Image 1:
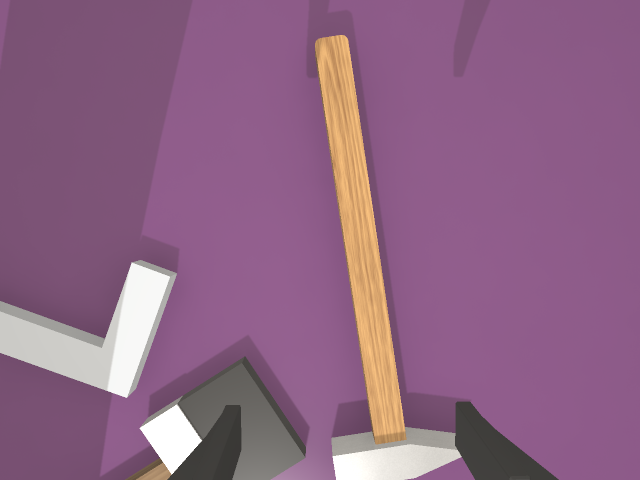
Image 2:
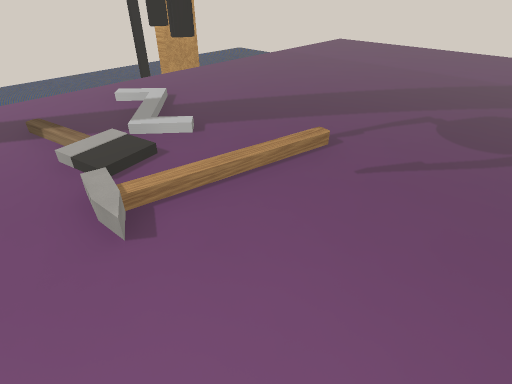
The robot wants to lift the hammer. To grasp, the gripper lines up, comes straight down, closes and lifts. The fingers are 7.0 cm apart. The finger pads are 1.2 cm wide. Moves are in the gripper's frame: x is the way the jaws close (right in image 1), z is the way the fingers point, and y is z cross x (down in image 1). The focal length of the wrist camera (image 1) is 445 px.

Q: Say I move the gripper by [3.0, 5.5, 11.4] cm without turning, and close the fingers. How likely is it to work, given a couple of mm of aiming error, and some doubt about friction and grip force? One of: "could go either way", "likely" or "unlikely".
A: likely

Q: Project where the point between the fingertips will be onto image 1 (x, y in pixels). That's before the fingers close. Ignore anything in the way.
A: [384, 420]
